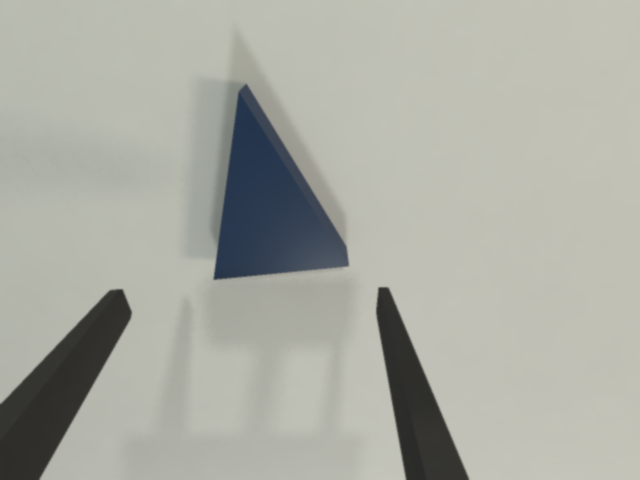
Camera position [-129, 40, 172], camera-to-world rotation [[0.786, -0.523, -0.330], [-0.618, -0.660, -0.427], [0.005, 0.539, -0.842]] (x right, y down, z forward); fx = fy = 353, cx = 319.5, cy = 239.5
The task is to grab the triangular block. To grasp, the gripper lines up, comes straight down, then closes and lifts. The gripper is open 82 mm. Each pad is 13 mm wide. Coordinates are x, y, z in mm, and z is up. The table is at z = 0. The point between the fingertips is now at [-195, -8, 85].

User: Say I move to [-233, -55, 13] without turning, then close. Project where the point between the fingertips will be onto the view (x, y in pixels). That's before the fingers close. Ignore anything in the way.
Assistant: [280, 292]

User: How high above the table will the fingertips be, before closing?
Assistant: 13 mm

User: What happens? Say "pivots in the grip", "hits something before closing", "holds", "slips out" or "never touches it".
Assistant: never touches it

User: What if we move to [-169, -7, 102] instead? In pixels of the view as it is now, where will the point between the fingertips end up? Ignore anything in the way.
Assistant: [310, 293]

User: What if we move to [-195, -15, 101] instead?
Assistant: [258, 351]
